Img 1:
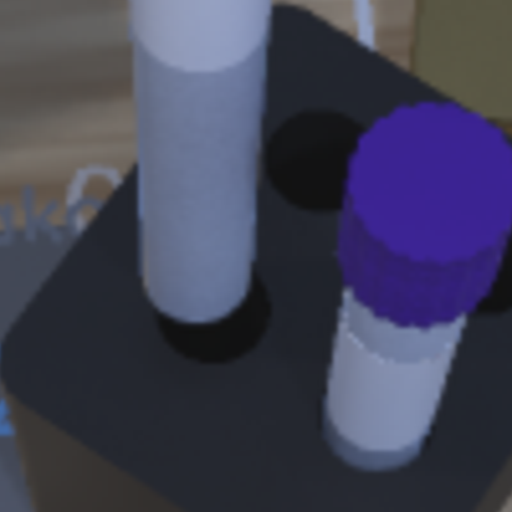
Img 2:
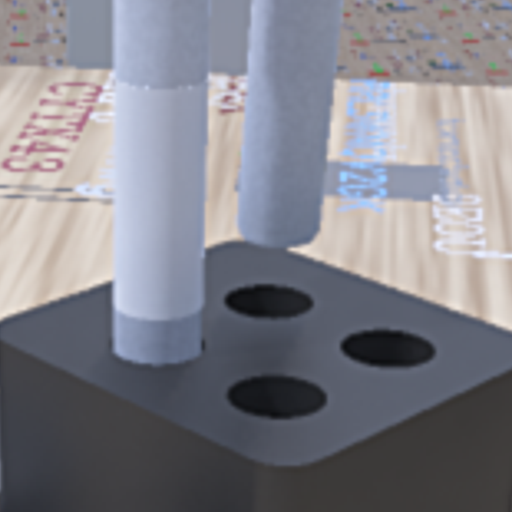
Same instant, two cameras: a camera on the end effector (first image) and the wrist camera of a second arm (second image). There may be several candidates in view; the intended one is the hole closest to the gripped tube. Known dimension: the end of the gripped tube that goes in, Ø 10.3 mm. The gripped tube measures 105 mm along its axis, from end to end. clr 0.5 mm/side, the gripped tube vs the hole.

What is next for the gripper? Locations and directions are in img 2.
Move the gripped tube 0.7 mm to the left and 1.5 mm nearer to the camera. Then slide it straight in.
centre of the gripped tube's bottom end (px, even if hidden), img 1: (196, 275)
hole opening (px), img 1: (213, 309)
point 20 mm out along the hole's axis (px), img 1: (214, 234)
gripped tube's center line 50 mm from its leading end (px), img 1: (199, 22)
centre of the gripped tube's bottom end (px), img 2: (277, 234)
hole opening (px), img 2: (268, 301)
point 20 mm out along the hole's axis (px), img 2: (276, 142)
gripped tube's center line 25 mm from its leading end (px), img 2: (295, 24)
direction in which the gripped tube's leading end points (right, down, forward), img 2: [-0.04, 0.83, 0.56]
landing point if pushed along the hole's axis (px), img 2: (274, 297)
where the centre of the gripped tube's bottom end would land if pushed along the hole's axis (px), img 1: (196, 304)
